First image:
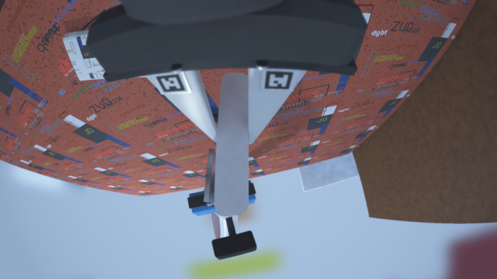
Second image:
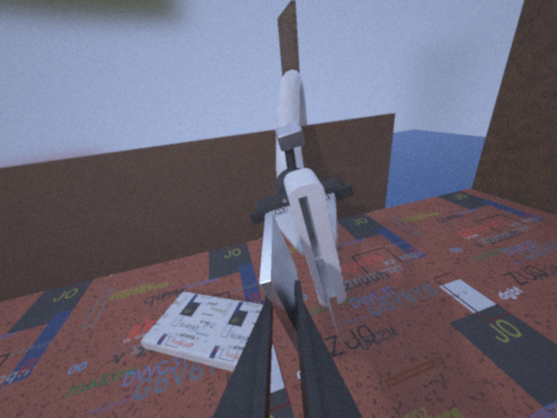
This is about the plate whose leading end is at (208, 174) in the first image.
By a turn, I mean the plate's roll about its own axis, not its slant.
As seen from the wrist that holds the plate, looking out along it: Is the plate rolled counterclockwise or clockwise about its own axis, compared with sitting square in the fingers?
counterclockwise
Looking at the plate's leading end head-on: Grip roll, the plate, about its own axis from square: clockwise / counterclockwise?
clockwise
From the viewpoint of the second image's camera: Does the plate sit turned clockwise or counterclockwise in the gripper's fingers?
counterclockwise
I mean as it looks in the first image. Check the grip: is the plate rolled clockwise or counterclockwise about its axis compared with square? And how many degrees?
18.1 degrees clockwise
